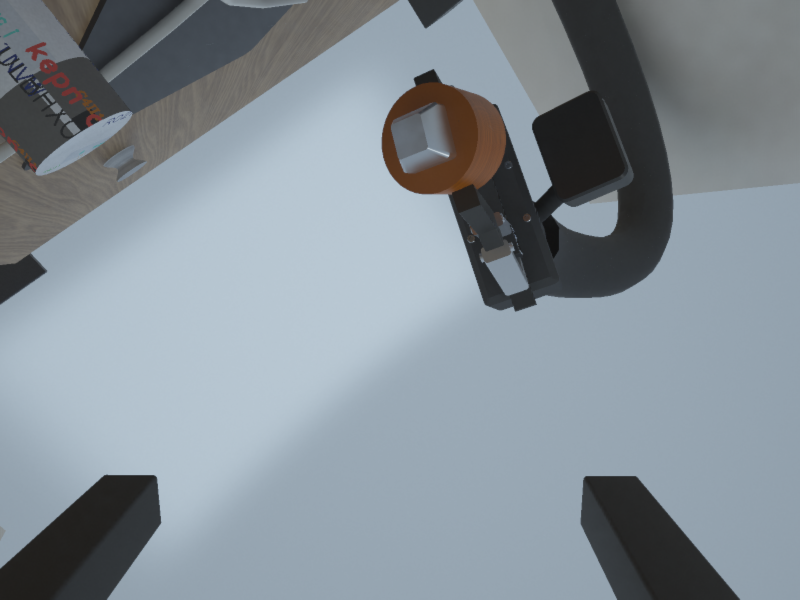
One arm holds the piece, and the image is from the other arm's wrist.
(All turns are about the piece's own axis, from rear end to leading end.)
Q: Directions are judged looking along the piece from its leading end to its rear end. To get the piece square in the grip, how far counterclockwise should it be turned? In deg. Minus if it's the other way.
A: 8

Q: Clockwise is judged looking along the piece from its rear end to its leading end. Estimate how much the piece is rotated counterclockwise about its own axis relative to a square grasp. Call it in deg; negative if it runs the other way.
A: 8

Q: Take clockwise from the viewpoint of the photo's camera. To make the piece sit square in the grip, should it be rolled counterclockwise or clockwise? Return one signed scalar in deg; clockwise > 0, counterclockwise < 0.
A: -8
